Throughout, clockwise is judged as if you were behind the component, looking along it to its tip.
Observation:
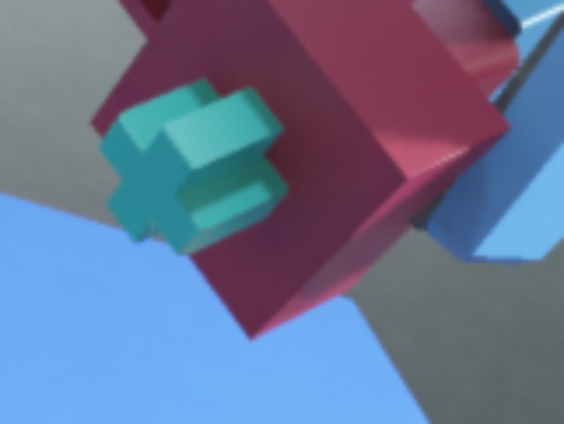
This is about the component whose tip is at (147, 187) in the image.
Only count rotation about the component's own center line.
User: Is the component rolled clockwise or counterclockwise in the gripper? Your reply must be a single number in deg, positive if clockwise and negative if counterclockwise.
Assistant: -16
